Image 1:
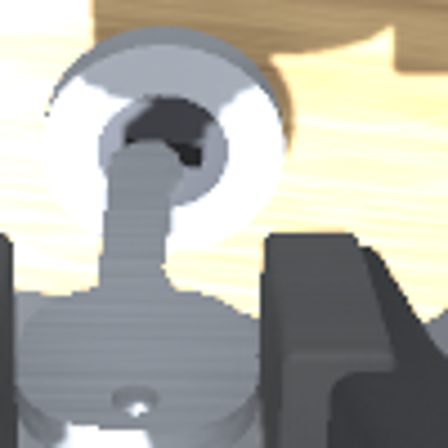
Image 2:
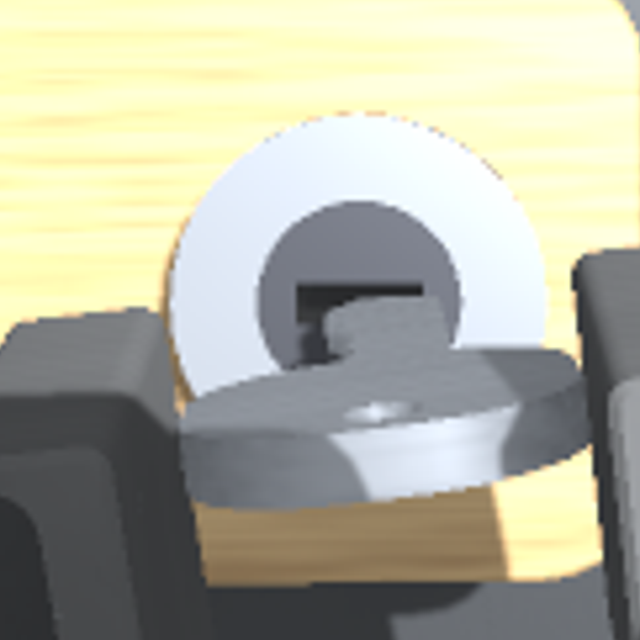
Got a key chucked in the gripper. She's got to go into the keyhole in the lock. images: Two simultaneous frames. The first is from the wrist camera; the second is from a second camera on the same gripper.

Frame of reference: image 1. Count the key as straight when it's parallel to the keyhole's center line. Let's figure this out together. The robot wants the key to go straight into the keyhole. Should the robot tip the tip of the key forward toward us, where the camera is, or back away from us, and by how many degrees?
Forward toward us, 2 degrees.
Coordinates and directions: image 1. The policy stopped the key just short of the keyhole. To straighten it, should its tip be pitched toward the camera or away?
Its tip should be pitched toward the camera.
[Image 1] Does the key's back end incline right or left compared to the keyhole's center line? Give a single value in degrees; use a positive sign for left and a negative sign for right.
1
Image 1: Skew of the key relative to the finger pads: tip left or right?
Right
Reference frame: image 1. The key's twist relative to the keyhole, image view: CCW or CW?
CCW
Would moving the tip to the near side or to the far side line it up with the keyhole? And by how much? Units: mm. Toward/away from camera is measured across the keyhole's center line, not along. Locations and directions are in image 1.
Far side, 1 mm
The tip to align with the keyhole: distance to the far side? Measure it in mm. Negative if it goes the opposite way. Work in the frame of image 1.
1
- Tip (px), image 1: [150, 151]
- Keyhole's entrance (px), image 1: [162, 152]
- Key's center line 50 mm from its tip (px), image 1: [133, 446]
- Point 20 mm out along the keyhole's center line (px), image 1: [161, 257]
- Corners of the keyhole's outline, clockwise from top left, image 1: [123, 136], [205, 145], [201, 168], [120, 159]
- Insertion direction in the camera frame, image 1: [0.02, -0.49, 0.87]
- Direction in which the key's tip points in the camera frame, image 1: [0.04, -0.46, 0.89]
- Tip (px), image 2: [379, 314]
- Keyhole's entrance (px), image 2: [359, 303]
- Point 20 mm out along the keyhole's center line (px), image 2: [352, 335]
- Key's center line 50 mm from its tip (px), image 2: [386, 463]
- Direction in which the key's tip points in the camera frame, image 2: [-0.04, -0.11, 0.99]
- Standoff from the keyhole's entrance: 1 mm
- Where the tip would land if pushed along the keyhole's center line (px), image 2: [379, 313]
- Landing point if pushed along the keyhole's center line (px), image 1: [150, 145]
